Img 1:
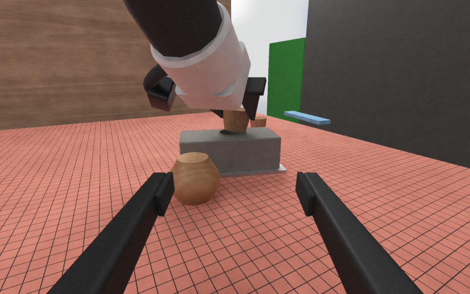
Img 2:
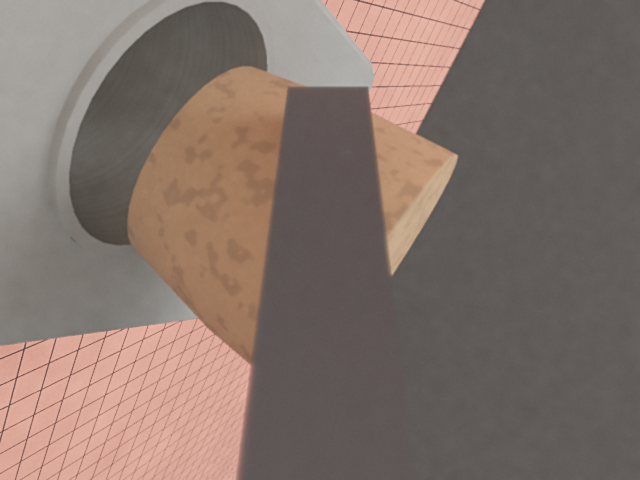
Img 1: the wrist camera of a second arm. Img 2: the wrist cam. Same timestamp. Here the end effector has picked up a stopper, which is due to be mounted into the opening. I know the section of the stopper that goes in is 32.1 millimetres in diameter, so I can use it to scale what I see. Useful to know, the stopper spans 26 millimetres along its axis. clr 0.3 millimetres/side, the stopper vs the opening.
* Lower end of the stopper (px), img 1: [235, 129]
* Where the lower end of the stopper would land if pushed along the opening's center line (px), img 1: [235, 132]
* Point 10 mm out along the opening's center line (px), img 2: [242, 174]
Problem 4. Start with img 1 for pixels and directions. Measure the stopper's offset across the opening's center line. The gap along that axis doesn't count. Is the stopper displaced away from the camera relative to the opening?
No
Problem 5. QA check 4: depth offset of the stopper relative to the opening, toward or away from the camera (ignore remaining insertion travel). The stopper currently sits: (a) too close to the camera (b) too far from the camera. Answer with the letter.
a
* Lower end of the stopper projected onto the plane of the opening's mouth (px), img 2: [185, 152]
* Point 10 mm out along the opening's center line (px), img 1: [232, 123]
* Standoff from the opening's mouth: 3.3 mm
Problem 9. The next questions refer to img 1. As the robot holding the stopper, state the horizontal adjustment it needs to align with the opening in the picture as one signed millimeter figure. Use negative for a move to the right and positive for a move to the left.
+3.3 mm
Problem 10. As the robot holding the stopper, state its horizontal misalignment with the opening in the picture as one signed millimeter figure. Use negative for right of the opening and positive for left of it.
-3.3 mm
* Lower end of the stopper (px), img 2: [204, 165]
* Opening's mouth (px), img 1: [232, 131]
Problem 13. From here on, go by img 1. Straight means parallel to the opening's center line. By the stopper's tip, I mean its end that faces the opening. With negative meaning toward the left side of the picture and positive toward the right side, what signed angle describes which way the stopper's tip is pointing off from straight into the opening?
-6°
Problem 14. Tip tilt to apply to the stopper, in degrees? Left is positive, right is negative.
-6°
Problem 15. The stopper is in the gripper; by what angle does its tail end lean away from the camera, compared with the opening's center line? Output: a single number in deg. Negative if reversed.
+1
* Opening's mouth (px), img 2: [180, 132]
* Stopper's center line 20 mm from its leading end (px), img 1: [236, 113]
